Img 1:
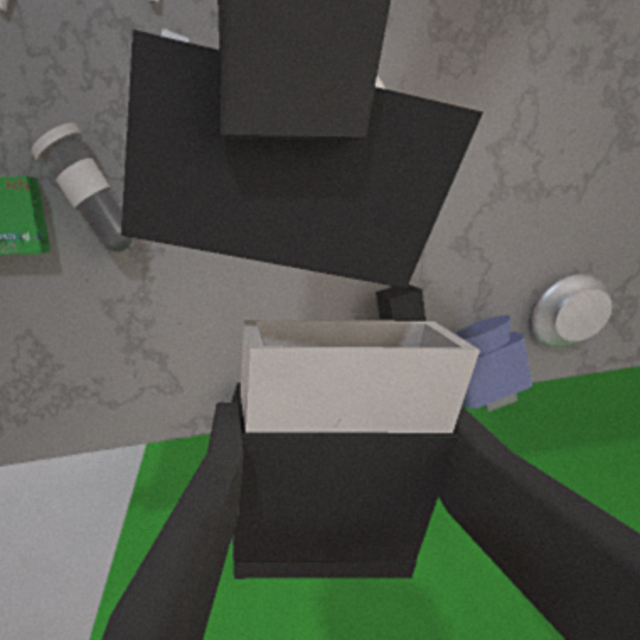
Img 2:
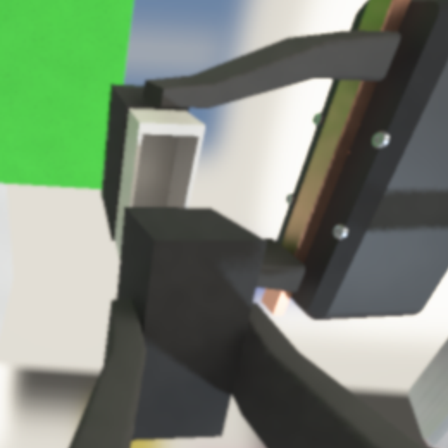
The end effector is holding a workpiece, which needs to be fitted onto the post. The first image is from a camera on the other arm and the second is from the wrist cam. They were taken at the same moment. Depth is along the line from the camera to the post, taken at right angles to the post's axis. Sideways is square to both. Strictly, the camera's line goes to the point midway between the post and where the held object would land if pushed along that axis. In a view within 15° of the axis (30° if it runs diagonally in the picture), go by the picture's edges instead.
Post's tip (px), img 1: (351, 333)
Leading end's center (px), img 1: (262, 248)
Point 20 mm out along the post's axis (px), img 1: (367, 239)
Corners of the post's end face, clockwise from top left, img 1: (243, 319), (434, 321), (479, 350), (250, 348)
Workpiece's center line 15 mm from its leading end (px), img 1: (280, 167)
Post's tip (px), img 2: (159, 203)
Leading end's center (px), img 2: (156, 294)
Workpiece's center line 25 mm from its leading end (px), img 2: (187, 343)
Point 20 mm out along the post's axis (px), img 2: (175, 234)
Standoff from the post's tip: 17.8 mm
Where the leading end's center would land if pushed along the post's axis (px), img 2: (145, 262)
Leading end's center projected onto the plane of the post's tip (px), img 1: (257, 330)
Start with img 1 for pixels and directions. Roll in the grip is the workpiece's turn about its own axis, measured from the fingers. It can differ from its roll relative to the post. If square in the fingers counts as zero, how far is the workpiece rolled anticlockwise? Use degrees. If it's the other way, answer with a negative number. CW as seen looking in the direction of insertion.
0
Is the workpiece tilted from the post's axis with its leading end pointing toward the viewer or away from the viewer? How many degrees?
Away, 2°
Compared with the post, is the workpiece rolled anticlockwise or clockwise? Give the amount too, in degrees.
0°
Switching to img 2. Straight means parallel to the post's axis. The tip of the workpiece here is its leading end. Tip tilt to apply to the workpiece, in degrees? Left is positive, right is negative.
-8°
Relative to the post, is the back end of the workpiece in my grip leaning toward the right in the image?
Yes
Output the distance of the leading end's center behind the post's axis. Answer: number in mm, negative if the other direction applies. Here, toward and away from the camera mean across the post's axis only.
18.0
